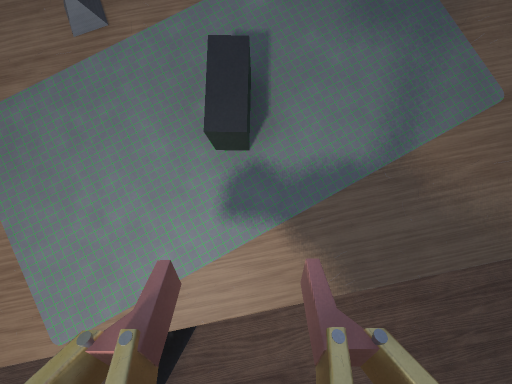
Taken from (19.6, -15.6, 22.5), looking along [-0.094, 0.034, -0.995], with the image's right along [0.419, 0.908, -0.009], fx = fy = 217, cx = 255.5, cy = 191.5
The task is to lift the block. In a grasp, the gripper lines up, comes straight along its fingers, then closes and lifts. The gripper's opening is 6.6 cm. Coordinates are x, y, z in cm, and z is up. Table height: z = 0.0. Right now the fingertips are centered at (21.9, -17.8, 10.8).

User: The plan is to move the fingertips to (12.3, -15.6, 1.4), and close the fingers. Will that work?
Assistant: Yes

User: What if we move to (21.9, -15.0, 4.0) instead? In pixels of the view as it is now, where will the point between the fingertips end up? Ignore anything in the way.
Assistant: (276, 236)

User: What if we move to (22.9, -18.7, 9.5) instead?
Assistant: (233, 288)

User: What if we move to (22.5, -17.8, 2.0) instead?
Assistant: (249, 251)

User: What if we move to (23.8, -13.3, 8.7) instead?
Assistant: (320, 259)

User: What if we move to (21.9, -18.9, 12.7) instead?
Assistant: (212, 295)

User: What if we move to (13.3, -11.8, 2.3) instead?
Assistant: (267, 137)

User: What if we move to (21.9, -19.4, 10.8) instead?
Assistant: (211, 285)

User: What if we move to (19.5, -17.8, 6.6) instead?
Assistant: (230, 225)
